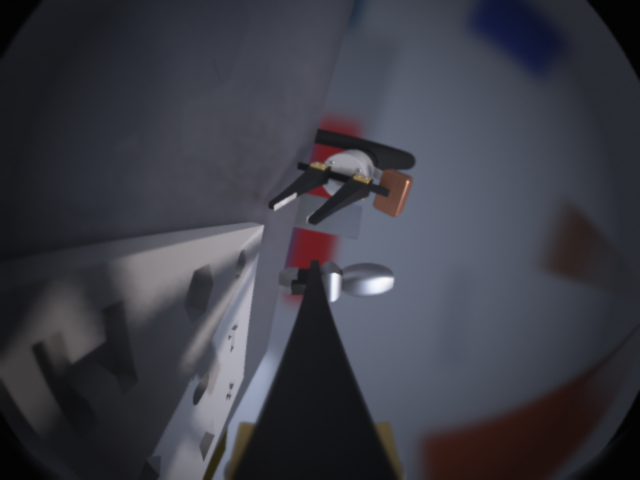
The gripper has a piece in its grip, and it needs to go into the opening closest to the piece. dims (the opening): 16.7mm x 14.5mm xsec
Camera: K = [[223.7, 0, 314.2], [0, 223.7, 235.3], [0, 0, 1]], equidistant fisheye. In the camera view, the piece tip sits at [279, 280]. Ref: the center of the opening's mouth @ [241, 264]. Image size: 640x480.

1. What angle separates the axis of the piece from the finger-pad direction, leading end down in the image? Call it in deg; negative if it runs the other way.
0
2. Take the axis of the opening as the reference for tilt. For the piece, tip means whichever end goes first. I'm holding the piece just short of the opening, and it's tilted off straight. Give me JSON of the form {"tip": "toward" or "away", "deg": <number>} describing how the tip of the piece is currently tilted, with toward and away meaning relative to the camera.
{"tip": "away", "deg": 4}
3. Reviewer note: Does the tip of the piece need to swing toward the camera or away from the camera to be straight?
The tip needs to swing 4° toward the camera.
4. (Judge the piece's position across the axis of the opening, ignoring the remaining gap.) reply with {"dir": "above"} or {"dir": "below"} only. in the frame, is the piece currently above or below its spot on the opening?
{"dir": "below"}
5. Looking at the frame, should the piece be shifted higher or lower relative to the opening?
Higher
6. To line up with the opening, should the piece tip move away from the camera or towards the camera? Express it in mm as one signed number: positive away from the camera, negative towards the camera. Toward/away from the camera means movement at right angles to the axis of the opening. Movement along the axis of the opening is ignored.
-14.9
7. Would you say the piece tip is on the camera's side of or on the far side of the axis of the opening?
Far side
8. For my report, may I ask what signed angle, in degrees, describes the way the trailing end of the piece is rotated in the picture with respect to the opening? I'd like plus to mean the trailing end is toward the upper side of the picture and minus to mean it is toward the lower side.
+11°
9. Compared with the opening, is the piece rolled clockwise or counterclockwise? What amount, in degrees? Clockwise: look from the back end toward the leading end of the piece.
9° counterclockwise
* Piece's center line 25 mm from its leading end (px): [324, 280]
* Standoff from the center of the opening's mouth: 20.0 mm
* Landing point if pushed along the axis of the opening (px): [246, 272]
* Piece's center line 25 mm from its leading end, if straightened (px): [323, 289]
